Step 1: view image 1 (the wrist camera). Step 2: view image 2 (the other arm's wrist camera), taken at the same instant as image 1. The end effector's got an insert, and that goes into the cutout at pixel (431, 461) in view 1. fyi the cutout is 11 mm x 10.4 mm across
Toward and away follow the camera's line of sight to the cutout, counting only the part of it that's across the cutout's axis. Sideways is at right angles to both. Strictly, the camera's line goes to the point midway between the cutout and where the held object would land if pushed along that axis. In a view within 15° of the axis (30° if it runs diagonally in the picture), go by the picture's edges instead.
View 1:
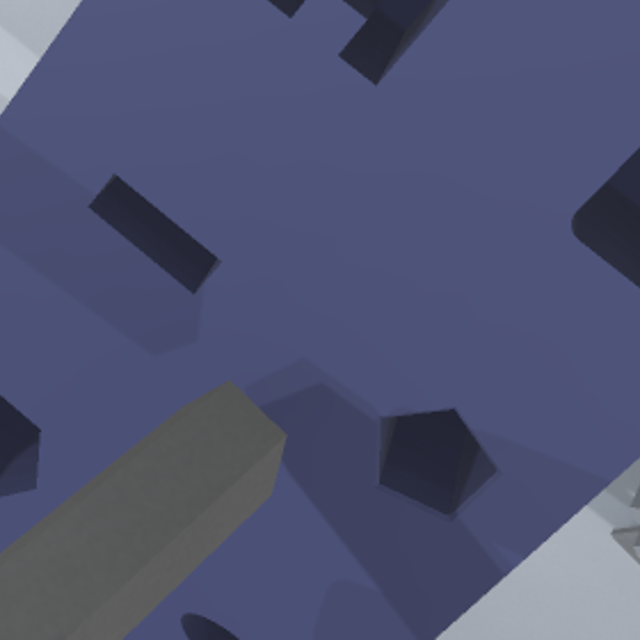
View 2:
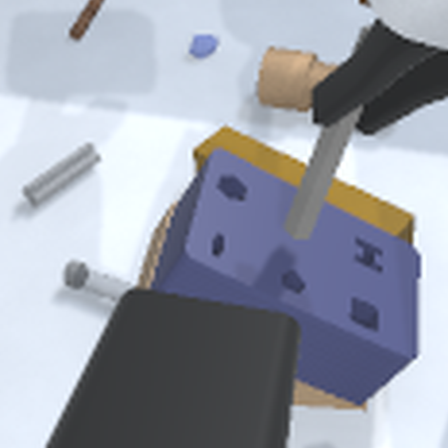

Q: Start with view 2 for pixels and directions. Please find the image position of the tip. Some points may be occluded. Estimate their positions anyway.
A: [296, 231]
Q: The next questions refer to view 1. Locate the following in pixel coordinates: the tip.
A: [235, 438]
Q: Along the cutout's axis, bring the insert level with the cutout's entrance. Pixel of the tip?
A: [259, 388]
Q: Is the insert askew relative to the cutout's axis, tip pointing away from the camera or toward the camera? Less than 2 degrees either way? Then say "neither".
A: toward
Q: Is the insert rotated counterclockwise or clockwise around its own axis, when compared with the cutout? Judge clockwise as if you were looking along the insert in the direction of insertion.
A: counterclockwise
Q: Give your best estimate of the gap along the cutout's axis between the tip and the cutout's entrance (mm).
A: 9.0 mm
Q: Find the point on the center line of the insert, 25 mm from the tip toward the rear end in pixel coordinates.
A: [56, 595]
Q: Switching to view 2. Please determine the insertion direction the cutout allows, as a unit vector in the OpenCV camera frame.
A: [-0.54, 0.64, 0.54]
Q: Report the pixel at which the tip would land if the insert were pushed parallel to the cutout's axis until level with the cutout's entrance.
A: [285, 245]
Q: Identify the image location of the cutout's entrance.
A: [293, 281]
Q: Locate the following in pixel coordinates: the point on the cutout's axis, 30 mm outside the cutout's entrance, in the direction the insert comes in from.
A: [334, 234]
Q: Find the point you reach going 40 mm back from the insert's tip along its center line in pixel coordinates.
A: [332, 142]
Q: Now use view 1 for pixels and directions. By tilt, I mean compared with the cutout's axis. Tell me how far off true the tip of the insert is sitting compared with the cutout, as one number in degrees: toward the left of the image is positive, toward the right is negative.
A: -17°
